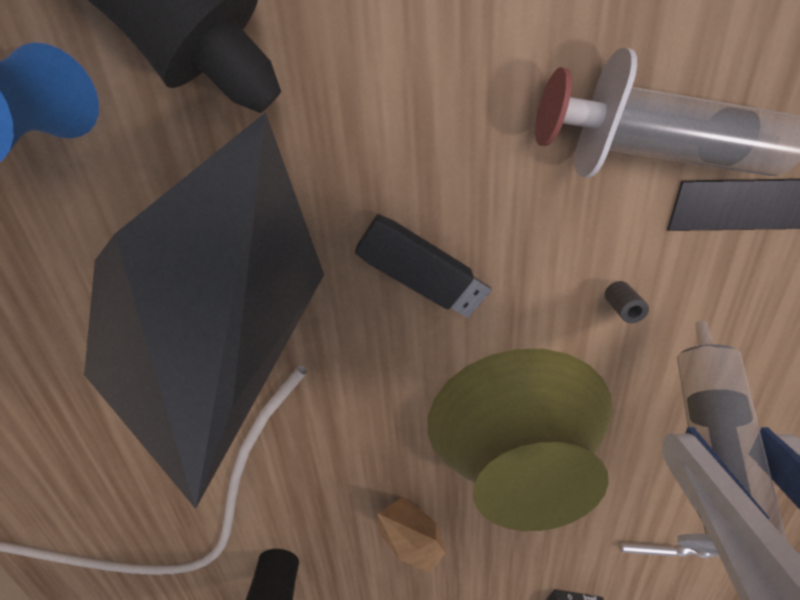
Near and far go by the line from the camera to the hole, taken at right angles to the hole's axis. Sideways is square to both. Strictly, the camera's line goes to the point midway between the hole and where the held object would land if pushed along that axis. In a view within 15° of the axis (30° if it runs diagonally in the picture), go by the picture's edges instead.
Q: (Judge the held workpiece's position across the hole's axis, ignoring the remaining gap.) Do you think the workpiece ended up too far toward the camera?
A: No
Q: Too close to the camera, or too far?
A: Too far.
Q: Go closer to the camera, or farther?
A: Closer.
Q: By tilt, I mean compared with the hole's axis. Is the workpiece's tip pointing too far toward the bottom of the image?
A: No
